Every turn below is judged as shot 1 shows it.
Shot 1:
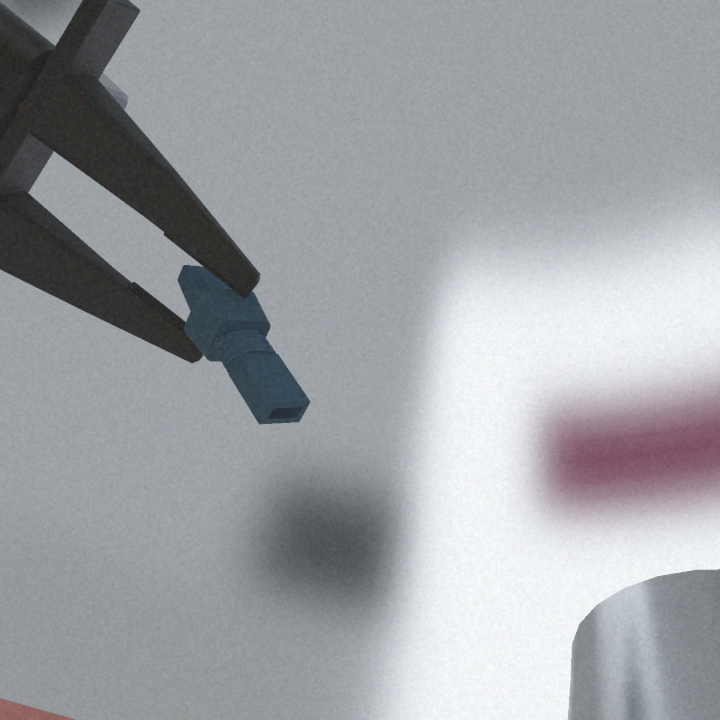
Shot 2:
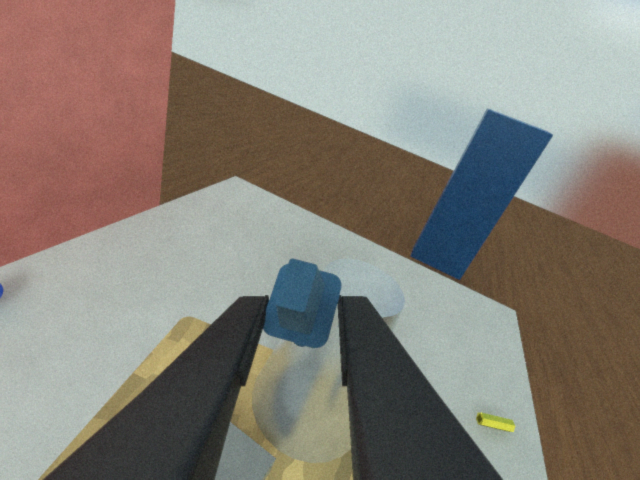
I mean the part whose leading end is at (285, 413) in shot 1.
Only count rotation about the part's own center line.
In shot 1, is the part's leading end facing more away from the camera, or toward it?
Toward
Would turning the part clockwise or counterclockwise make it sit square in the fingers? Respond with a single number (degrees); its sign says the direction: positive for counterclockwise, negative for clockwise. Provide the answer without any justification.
-15
